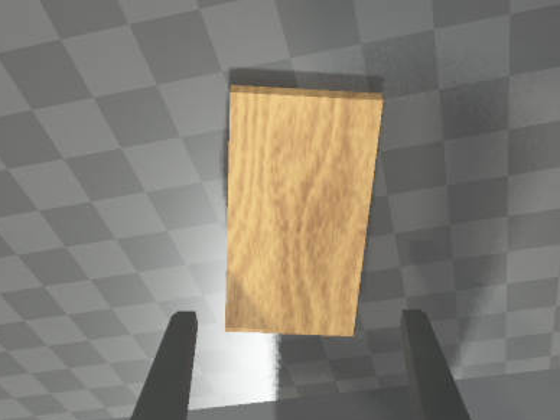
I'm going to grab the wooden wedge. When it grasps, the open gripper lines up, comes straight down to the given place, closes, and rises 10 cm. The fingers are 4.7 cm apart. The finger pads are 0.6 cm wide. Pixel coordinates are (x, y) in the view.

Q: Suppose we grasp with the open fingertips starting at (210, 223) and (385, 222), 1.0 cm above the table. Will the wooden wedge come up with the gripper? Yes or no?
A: Yes
